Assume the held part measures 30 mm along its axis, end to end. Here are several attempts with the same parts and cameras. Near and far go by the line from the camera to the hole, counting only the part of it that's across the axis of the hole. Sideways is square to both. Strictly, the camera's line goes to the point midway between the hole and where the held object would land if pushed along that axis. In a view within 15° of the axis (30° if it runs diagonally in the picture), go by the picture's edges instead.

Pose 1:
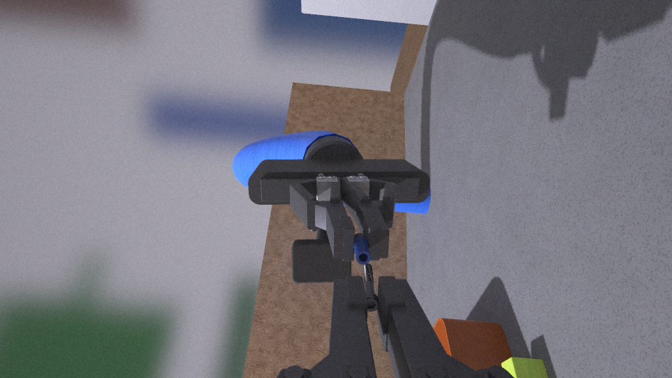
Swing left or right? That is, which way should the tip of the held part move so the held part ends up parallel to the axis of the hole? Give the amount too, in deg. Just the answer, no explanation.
Left, 4 deg
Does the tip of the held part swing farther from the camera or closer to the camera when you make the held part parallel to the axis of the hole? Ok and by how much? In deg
Closer, 1 deg
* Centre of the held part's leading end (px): (367, 267)
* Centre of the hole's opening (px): (363, 257)

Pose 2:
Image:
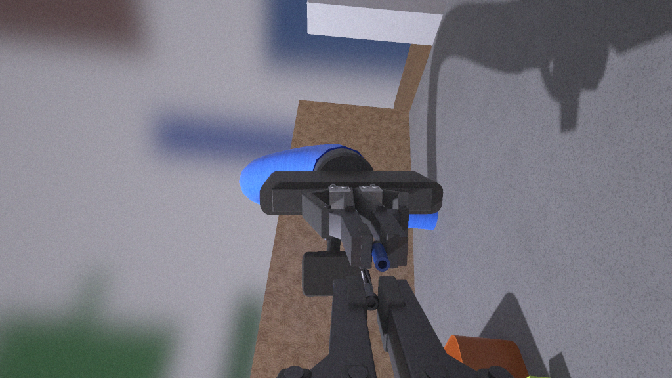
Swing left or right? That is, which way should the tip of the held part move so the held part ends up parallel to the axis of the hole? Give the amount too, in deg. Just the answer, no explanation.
0 deg
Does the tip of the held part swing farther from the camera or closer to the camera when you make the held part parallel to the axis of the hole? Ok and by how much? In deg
Closer, 3 deg
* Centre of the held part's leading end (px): (365, 272)
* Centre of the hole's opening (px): (382, 264)

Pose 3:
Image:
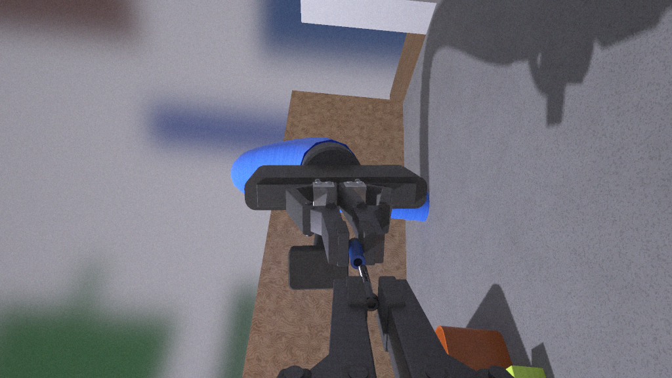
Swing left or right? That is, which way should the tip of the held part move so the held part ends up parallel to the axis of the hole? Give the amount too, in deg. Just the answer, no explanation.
Right, 1 deg
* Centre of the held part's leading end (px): (362, 268)
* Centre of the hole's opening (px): (357, 262)

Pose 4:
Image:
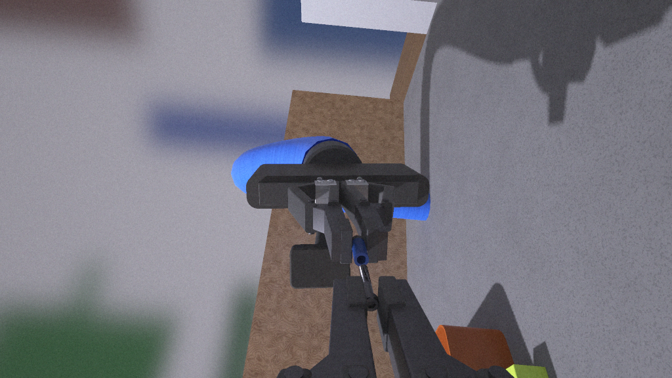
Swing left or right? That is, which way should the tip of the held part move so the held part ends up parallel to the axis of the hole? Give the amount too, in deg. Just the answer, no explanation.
0 deg
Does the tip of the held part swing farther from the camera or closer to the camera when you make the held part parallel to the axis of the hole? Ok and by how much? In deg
0 deg
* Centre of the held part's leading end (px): (363, 268)
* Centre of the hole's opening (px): (361, 259)

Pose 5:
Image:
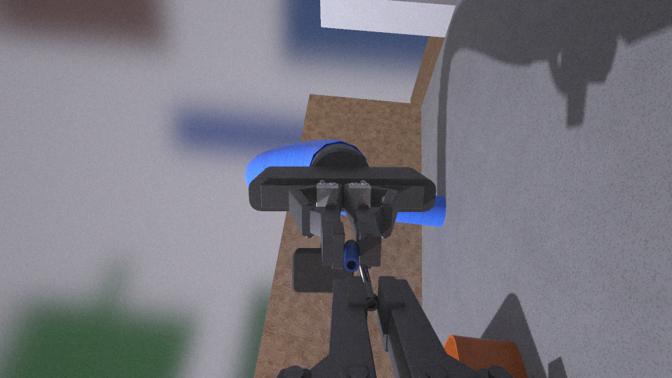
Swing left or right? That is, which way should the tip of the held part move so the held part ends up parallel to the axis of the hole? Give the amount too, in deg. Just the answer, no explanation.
Right, 3 deg
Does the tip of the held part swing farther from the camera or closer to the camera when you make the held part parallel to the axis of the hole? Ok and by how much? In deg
Farther, 1 deg
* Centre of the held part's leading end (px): (363, 268)
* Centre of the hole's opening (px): (351, 265)

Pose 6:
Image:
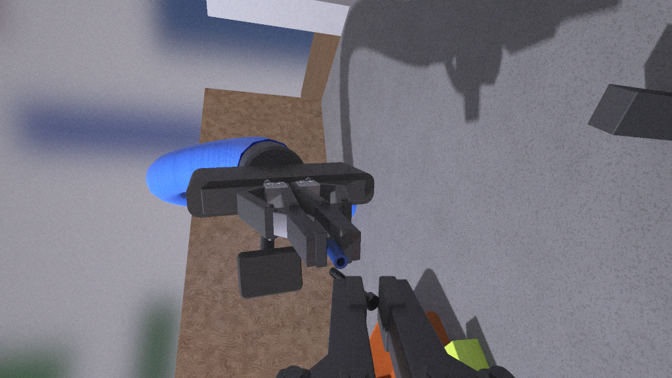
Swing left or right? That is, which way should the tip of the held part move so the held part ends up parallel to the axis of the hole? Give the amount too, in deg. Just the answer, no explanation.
Right, 16 deg
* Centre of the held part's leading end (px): (332, 271)
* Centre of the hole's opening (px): (341, 262)

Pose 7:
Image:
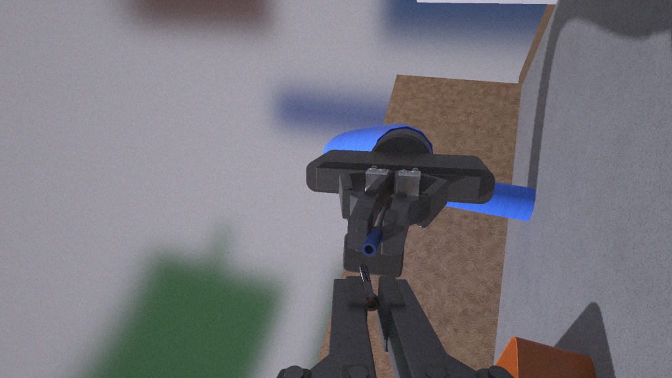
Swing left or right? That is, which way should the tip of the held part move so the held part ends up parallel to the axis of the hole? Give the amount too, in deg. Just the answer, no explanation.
Right, 16 deg
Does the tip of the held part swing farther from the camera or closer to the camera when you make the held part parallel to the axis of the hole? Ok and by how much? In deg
Closer, 9 deg
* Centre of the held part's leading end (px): (363, 268)
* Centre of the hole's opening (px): (368, 249)

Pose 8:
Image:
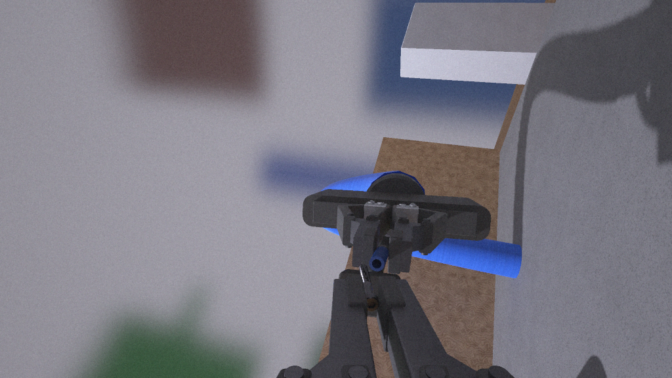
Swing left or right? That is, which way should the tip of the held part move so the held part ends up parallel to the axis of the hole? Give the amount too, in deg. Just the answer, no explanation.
Right, 18 deg
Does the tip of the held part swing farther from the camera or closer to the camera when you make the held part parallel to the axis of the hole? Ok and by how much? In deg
Farther, 1 deg
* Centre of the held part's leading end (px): (363, 268)
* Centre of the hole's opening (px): (376, 263)
